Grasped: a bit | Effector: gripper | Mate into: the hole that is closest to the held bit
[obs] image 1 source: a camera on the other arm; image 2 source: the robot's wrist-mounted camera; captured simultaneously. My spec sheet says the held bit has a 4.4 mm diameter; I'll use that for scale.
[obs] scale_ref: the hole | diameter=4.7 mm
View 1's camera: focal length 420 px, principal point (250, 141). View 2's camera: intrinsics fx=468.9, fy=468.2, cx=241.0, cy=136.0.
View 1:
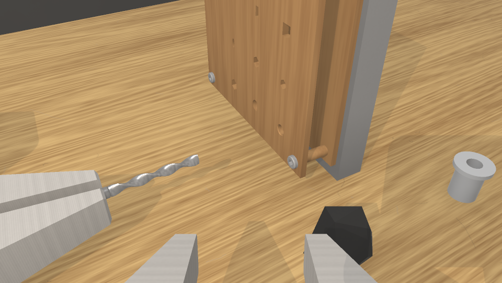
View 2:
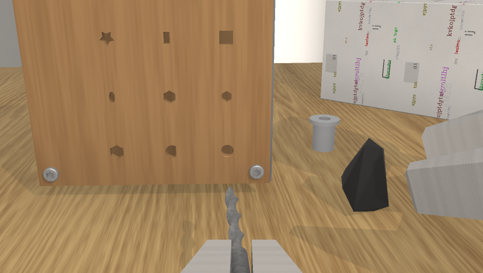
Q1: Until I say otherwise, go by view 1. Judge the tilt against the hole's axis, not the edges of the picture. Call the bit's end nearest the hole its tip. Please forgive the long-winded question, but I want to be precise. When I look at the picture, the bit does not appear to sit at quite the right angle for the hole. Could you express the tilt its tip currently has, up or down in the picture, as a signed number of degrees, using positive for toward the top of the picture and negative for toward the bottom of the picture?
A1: +2°

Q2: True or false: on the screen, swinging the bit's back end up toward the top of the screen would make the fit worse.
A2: False

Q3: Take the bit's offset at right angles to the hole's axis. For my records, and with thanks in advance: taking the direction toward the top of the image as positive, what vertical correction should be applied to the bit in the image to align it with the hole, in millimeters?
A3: +1 mm

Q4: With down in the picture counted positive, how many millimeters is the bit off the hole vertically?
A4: 1 mm

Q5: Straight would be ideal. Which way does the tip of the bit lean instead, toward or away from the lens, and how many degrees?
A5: Away from the lens, 2°

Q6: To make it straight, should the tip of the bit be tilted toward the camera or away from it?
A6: The tip should be tilted 2° toward the camera.

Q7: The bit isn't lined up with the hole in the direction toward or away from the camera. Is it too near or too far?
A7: Too near

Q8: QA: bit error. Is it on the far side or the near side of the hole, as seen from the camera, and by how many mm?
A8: Near side, 1 mm
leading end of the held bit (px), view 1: (198, 158)
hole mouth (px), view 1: (280, 129)
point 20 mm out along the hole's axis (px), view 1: (240, 143)
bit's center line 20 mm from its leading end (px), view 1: (150, 176)
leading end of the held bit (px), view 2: (230, 192)
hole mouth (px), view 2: (227, 150)
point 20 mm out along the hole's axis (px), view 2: (227, 169)
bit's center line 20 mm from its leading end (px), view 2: (234, 222)
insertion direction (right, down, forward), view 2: [-0.03, -0.32, 0.95]
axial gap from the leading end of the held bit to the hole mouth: 40 mm
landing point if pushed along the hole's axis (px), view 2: (229, 150)
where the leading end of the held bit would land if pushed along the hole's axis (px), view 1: (281, 131)
